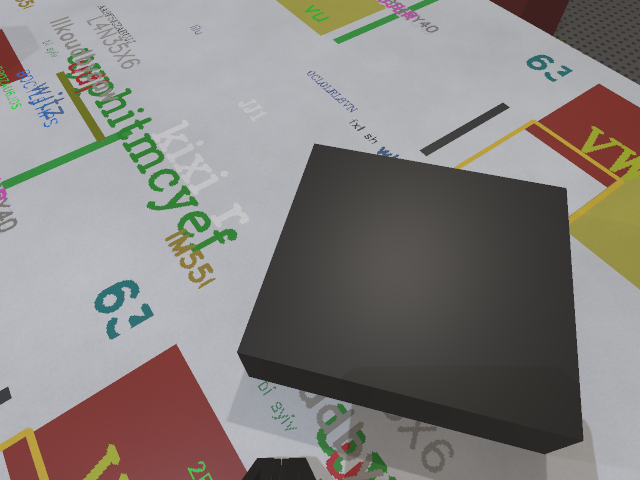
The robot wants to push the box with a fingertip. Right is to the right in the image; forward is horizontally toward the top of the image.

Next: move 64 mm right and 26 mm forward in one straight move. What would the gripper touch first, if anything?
The box
